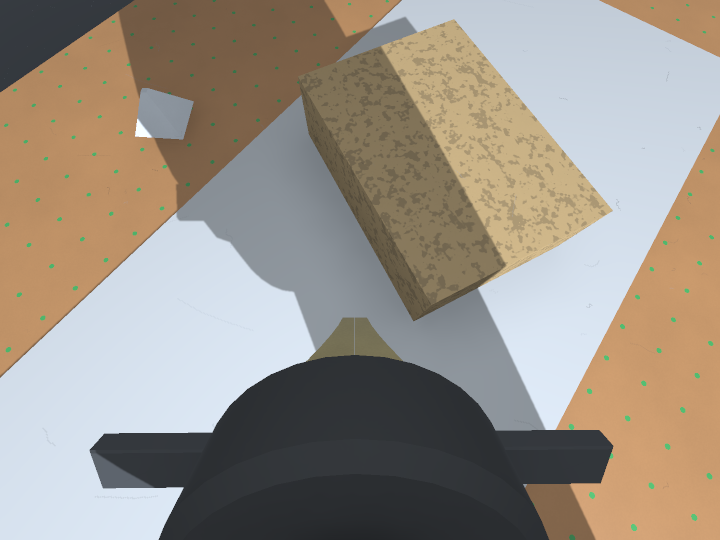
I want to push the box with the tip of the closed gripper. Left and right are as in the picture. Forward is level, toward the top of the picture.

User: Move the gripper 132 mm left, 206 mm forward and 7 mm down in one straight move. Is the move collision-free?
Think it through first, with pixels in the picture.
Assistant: Path of the gripper's tip: (354, 325) to (157, 16)
Height above the table: 35 mm to 28 mm
Nothing is in the way.
Answer: Yes
